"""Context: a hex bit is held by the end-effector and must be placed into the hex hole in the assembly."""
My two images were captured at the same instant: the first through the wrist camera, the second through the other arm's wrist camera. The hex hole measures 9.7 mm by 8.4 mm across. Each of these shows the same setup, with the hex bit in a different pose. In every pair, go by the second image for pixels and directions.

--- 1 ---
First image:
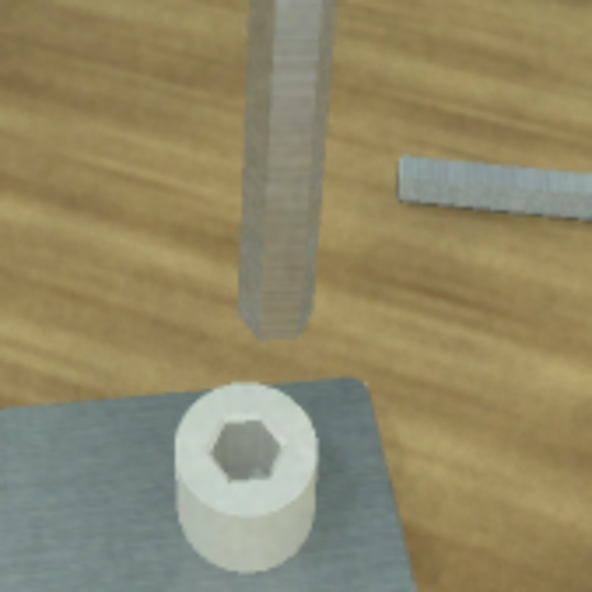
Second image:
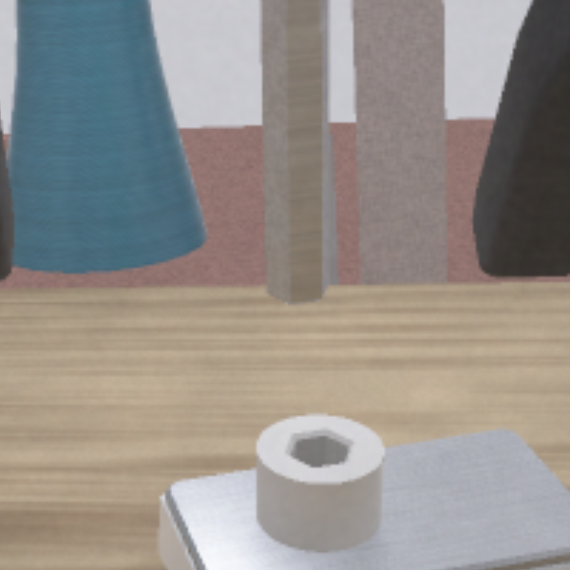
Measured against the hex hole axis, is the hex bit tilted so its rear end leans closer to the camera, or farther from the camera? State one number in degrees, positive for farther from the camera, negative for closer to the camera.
-2
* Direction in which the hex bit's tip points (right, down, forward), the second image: [0.06, 0.89, 0.46]
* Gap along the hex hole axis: 26.4 mm

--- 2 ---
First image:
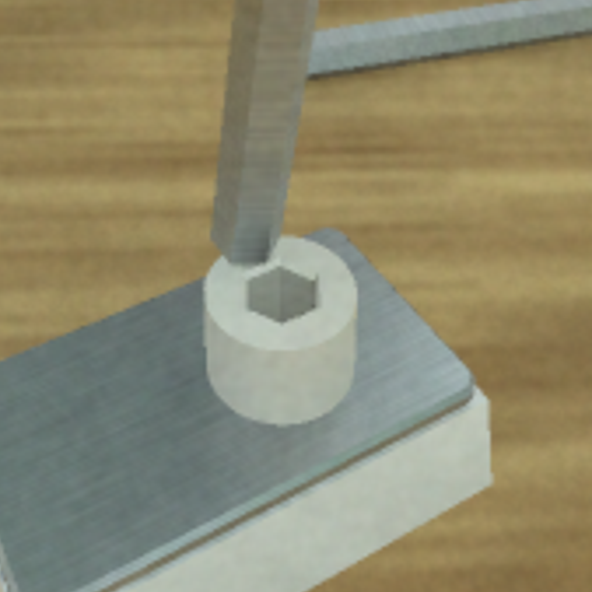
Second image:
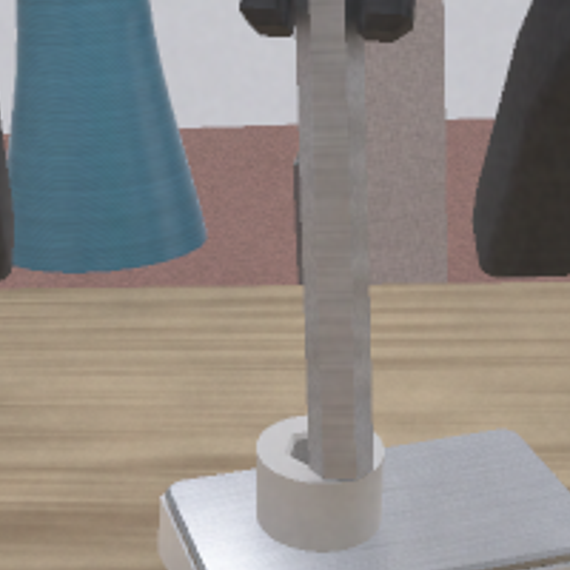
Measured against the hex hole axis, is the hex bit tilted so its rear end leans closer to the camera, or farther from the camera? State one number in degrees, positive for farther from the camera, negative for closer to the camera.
14
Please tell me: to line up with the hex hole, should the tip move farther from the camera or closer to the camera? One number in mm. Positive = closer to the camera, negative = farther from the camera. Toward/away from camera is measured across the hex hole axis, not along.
-8.3
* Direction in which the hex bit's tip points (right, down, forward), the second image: [0.05, 0.98, 0.20]
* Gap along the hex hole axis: 1.1 mm

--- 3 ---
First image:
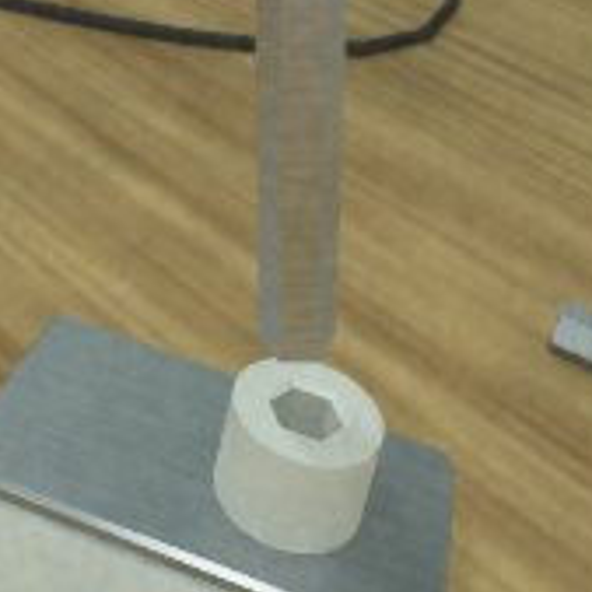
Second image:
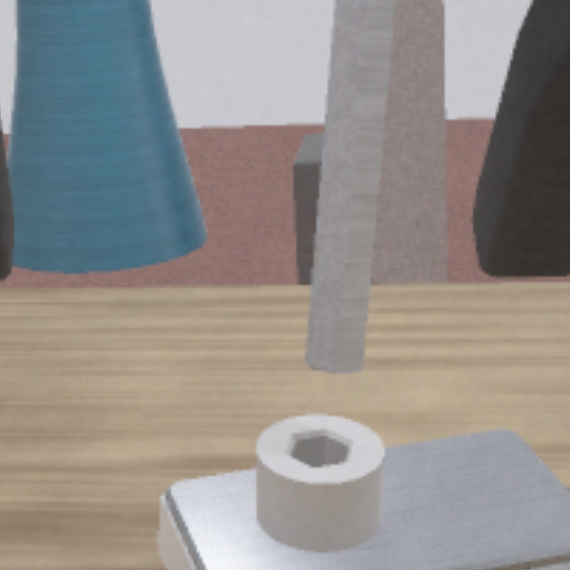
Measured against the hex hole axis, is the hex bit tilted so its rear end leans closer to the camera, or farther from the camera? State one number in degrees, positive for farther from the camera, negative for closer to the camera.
17
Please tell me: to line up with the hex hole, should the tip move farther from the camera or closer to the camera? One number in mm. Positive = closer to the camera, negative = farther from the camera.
4.7
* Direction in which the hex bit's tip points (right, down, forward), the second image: [-0.06, 0.98, 0.17]
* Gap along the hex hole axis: 11.4 mm

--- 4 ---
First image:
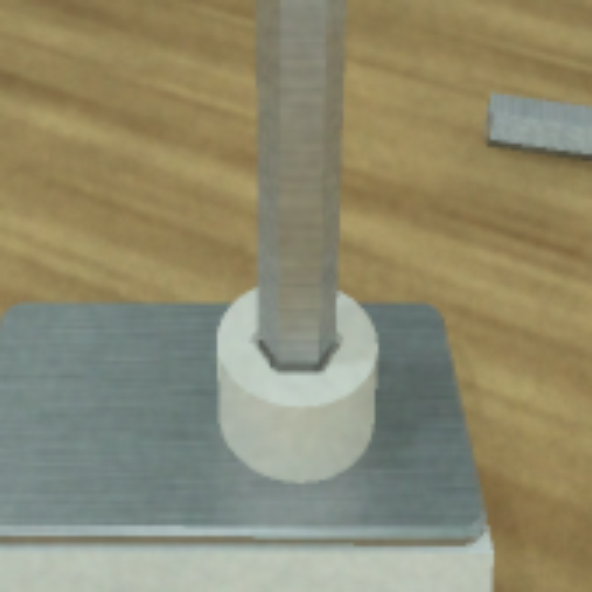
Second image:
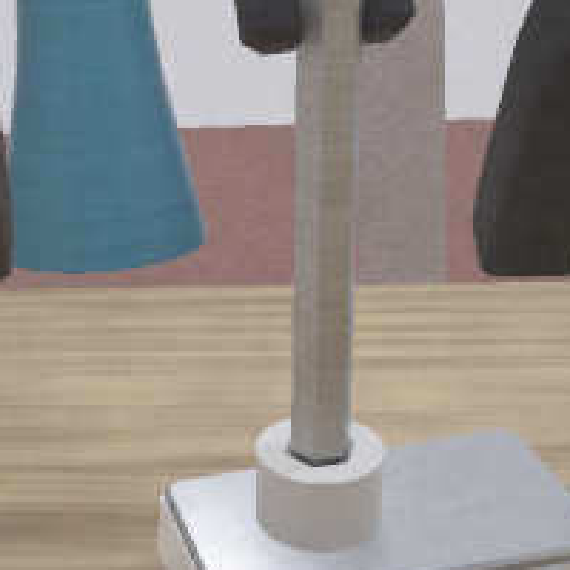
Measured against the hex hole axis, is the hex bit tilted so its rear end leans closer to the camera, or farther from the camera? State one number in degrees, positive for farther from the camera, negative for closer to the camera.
0
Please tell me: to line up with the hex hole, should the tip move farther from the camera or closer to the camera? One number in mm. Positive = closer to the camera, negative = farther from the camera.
0.0
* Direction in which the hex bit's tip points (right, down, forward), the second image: [0.03, 0.90, 0.43]
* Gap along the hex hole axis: 0.1 mm
